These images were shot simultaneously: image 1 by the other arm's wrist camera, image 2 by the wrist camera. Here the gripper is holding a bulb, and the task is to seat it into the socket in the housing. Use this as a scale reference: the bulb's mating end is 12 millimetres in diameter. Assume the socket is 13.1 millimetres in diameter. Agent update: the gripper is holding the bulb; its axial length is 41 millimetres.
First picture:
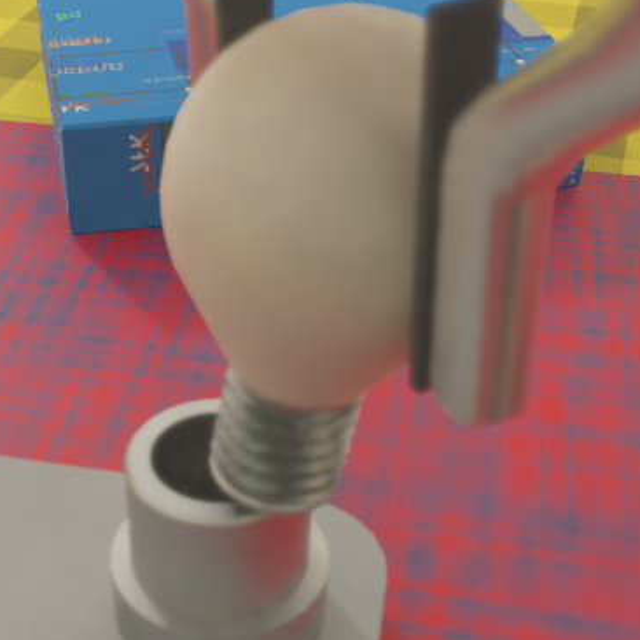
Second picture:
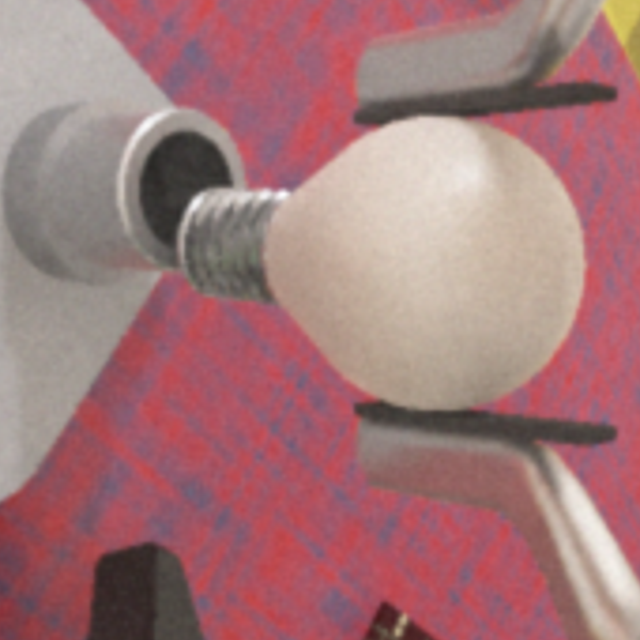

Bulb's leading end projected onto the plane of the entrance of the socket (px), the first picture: (272, 481)

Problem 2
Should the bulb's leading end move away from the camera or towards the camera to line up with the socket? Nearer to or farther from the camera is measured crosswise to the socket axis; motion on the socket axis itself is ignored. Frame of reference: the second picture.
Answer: Towards

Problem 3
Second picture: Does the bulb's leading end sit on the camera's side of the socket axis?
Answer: No

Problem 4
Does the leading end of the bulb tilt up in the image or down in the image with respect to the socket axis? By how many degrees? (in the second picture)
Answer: Up, 3°

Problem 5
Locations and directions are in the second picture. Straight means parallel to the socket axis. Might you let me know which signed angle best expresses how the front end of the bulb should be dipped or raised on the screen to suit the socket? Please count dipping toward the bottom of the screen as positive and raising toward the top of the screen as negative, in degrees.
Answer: +3°
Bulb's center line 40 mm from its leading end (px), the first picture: (378, 35)
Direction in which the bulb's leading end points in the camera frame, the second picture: [-0.72, -0.08, 0.69]
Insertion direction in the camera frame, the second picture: [-0.61, -0.04, 0.79]
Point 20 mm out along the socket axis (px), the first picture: (219, 270)
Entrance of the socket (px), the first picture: (219, 455)
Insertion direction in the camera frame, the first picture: [0.02, 0.77, 0.63]
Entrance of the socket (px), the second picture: (187, 190)
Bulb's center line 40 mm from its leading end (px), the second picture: (559, 275)

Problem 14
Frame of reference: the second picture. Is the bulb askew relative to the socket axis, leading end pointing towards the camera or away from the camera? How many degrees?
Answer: Towards, 9°

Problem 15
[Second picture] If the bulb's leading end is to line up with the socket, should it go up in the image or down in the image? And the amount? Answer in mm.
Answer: Up, 5.4 mm
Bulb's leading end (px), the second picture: (211, 242)
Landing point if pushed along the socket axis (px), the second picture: (205, 241)
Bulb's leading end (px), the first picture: (272, 473)

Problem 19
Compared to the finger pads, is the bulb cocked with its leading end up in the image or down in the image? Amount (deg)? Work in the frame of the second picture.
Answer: Up, 5°
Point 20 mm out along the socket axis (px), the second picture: (323, 189)
